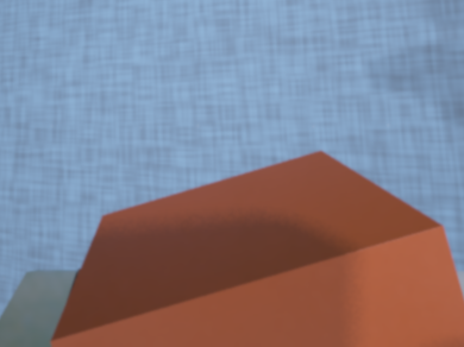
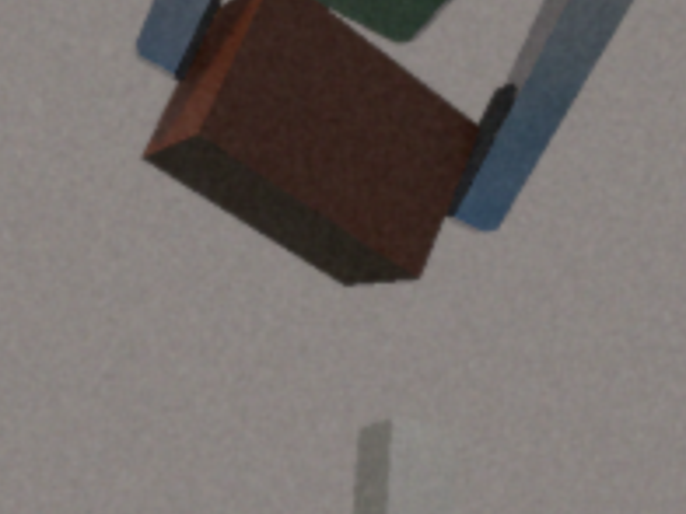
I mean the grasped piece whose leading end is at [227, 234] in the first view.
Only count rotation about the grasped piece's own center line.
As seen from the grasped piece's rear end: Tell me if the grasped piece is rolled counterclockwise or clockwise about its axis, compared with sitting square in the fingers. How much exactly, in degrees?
counterclockwise, 17°
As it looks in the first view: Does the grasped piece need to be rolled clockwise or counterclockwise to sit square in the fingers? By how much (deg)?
clockwise, 17°
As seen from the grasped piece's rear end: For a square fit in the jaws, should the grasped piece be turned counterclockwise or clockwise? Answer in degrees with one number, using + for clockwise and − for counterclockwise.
17
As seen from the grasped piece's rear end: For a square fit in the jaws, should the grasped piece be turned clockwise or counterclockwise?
clockwise
